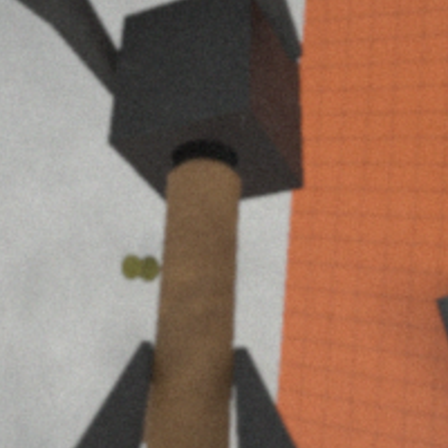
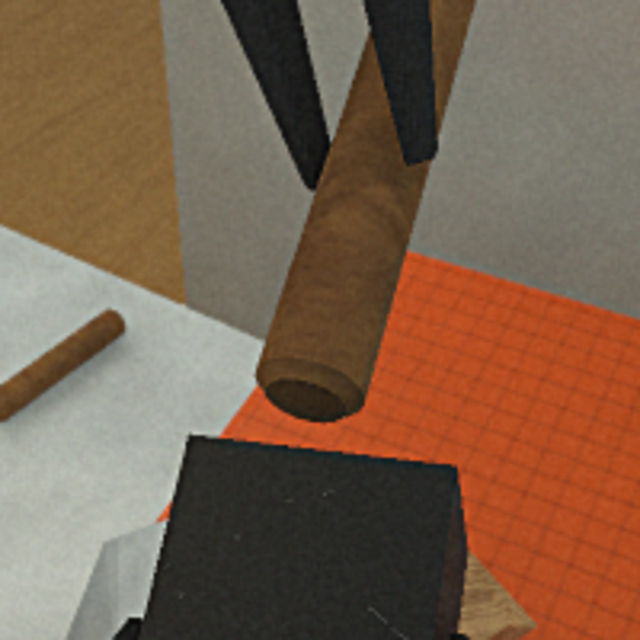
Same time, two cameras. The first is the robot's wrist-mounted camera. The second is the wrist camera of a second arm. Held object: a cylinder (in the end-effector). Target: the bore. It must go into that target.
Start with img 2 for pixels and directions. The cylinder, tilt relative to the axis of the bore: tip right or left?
Left

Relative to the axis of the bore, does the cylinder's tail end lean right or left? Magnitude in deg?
Right, 5°

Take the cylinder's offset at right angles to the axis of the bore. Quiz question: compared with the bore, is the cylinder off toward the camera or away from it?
Toward it

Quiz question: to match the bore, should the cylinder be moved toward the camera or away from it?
Away from it

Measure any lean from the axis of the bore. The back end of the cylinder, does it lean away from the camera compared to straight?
Yes

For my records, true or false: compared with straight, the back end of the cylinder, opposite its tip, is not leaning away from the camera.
False
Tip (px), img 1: (204, 171)
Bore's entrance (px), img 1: (204, 158)
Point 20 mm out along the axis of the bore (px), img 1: (200, 239)
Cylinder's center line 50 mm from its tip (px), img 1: (189, 424)
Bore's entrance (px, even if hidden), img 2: (330, 487)
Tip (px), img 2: (305, 401)
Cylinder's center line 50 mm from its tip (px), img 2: (391, 119)
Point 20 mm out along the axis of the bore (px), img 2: (355, 352)
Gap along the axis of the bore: 8.7 mm
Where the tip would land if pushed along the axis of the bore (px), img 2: (293, 463)
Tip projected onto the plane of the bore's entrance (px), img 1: (206, 137)

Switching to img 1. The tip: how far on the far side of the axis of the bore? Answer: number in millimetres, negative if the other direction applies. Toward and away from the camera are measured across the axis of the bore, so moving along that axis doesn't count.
-8.2
